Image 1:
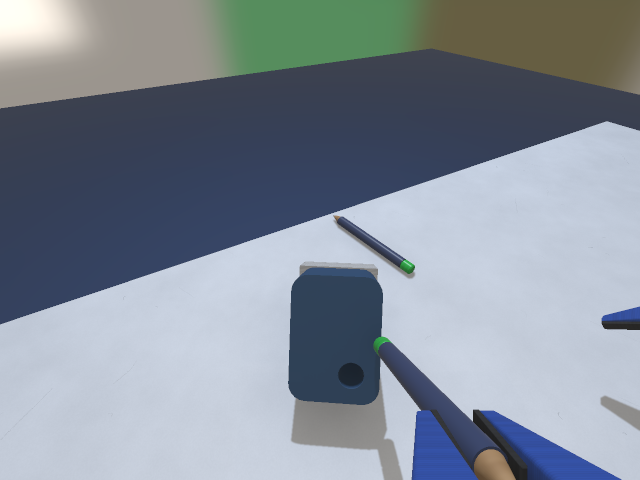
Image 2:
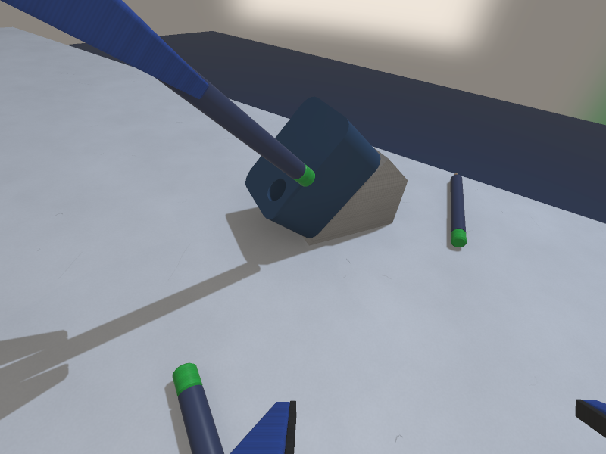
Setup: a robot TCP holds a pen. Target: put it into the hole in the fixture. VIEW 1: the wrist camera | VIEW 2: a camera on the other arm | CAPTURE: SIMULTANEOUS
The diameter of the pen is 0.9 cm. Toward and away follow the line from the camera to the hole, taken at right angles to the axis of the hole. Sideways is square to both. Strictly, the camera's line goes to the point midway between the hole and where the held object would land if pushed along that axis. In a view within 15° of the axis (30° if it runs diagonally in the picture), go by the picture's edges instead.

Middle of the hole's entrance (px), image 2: [276, 189]
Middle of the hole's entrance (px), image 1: [351, 375]
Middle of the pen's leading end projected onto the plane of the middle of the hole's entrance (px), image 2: [309, 179]

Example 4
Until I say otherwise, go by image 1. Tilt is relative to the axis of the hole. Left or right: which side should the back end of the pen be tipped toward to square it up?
Left

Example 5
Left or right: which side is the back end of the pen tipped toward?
Right
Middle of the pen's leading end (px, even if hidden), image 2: [308, 178]

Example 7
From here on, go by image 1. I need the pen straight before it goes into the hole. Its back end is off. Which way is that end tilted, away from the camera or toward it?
Toward the camera.

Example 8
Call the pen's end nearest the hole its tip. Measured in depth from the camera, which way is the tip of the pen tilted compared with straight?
Away from the camera
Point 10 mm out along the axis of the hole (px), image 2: [263, 181]
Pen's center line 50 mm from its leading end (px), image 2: [239, 124]
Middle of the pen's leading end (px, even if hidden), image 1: [381, 345]

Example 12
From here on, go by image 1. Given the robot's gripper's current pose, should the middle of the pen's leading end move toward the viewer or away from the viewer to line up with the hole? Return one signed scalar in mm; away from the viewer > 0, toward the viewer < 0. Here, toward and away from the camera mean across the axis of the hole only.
13.7

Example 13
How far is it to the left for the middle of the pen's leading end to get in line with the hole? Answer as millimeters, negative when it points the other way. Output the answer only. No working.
18.0

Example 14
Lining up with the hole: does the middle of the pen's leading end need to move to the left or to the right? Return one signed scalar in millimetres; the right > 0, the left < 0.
-18.0
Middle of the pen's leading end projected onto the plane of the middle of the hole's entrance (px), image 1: [381, 344]
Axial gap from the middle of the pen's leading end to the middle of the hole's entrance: 0.7 mm
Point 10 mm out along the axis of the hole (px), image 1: [351, 385]
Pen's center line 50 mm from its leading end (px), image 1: [421, 389]

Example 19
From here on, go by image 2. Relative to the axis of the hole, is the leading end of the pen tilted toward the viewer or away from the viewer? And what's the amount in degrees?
Away, 9°

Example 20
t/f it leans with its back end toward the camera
true

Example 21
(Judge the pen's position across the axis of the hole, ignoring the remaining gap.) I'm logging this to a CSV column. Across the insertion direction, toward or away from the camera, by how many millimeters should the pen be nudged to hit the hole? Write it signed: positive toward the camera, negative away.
-18.1

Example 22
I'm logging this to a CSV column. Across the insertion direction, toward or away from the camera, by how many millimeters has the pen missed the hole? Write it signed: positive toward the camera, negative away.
18.1
